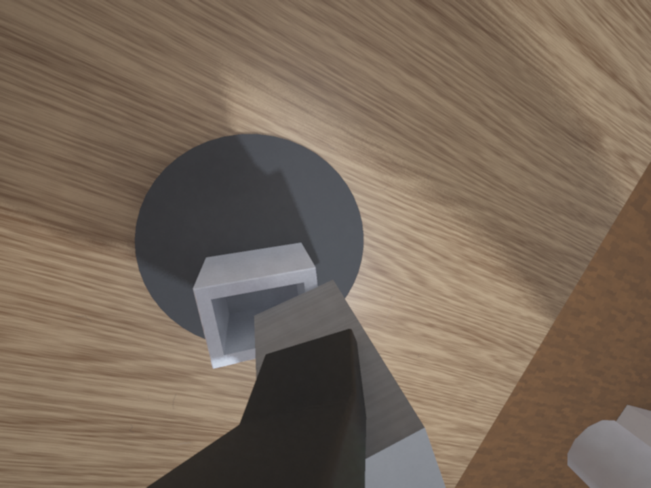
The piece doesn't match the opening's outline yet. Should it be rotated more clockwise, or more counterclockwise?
It should be rotated more clockwise.

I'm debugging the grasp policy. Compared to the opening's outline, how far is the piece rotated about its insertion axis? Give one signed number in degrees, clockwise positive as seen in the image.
-15.7°

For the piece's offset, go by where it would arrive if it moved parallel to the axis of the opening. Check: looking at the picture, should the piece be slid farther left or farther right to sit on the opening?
Farther left

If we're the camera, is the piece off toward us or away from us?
away from us

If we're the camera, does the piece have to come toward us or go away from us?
toward us

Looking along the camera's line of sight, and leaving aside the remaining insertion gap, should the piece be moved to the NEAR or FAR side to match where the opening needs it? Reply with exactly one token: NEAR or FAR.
NEAR
